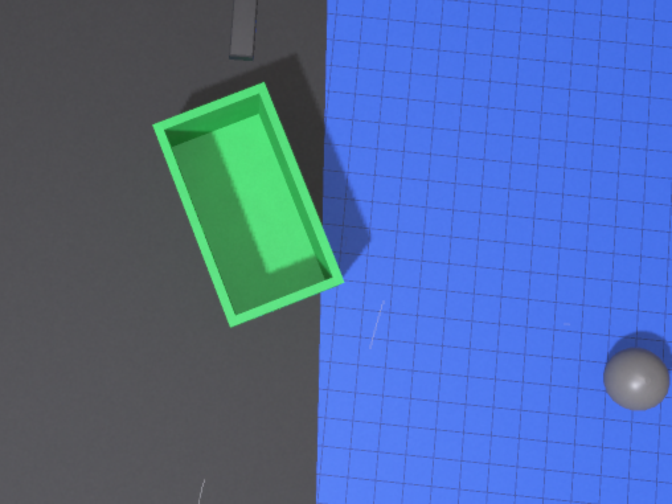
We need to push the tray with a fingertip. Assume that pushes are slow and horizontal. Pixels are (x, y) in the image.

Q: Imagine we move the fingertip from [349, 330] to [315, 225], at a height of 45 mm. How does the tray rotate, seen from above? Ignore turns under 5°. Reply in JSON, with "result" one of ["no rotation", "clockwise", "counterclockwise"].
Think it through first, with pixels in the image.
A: In the image, it goes mostly up.
The center of mass is at [247, 210]. Projected to the push's height, it's at [247, 204].
The push's line passes right of the center of mass.
Pushing up, right of the center of mass, turns it counterclockwise.
Answer: {"result": "counterclockwise"}
